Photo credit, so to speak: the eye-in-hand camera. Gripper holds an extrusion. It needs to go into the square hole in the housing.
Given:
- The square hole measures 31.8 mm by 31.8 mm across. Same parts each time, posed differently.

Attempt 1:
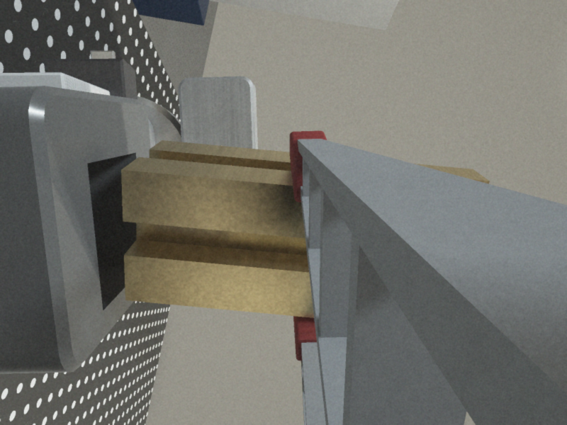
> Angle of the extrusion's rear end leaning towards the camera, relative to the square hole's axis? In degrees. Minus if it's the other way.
-1
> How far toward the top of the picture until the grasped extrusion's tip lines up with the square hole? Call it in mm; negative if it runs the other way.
-2
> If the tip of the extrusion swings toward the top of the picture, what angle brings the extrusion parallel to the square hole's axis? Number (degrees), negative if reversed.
-7
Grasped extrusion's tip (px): [145, 213]
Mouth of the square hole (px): [121, 222]

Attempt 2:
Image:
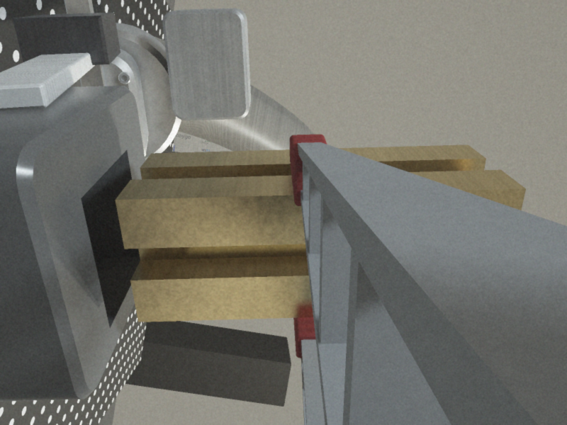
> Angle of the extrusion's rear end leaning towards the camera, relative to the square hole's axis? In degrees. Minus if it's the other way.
0
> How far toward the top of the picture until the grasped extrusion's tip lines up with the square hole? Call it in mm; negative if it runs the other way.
0
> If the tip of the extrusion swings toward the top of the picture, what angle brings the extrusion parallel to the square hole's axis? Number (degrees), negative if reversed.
0
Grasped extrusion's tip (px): [145, 232]
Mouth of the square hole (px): [119, 232]

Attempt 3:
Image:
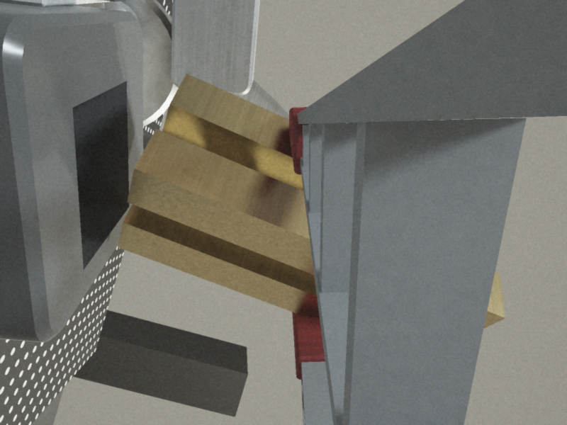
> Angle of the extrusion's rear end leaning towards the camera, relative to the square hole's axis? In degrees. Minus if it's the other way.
-6
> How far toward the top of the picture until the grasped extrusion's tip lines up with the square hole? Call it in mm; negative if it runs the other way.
-2
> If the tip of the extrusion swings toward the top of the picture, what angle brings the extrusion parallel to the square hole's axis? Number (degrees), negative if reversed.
-17
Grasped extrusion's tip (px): [151, 162]
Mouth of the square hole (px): [106, 167]

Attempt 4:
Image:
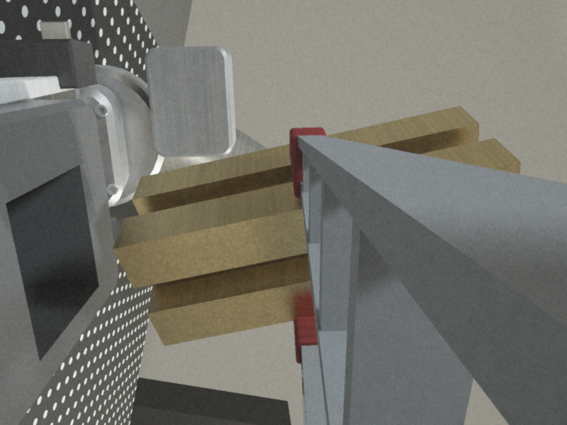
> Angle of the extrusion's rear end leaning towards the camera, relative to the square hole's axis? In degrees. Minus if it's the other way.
5
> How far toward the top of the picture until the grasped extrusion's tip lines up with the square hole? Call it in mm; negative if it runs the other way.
2
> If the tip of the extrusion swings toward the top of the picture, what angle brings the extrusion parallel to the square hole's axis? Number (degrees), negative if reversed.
10
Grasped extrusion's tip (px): [152, 258]
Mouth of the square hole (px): [61, 253]
